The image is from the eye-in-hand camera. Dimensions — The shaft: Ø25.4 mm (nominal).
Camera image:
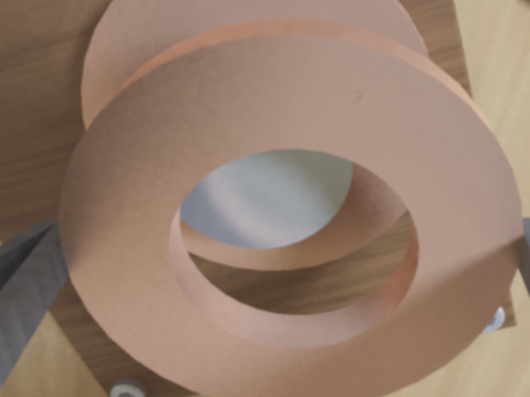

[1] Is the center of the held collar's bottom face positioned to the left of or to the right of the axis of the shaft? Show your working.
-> Leading end at (297, 229), shaft at (252, 166)
Gap along the axis ≈ 7.4 mm
Pushed straight on, it lands at (300, 198)
Its miss has a component of 53.4 px to the right
Scale that way ≈ 7.85 px/mm
Offset = 53.4 / 7.85 = 6.8 mm
So: Right

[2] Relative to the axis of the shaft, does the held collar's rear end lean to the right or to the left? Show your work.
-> Leading end at (297, 229)
10 mm back along its center line: (293, 283)
If it were straight, that would be at (291, 281)
The difference has a component of 3.0 px to the right
At about 9.47 px/mm, that's 3.0 / 9.47 = 0.3 mm
Its rear end leans asin(0.3 / 10) = 2° that way, so its leading end points to the left
So: Right

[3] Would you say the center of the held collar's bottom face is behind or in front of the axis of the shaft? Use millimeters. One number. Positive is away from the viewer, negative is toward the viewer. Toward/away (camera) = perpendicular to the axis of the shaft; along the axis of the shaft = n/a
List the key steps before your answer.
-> Leading end at (297, 229), shaft at (252, 166)
Gap along the axis ≈ 7.4 mm
Pushed straight on, it lands at (300, 198)
Its miss has a component of 22.2 px away from the viewer
Scale that way ≈ 6.8 px/mm
Offset = 22.2 / 6.8 = 3.3 mm
So: 3.3

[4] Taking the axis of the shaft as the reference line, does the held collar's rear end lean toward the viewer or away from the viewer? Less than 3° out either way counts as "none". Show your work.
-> If it were straight, the held collar would be seen about 33° from end-on
It's seen about 35° from end-on
Its rear end leans 35 - 33 = 2° away from the viewer, so its leading end points toward the viewer
So: none

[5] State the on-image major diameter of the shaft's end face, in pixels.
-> 203 px

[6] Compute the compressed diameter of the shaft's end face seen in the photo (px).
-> 176 px

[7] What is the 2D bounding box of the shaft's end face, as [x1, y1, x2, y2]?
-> [150, 69, 351, 248]

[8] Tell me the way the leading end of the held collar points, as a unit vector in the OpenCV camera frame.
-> [-0.03, -0.53, 0.85]

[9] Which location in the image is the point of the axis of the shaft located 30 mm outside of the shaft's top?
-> (207, 330)

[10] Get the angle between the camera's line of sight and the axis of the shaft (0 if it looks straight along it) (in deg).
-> 28°
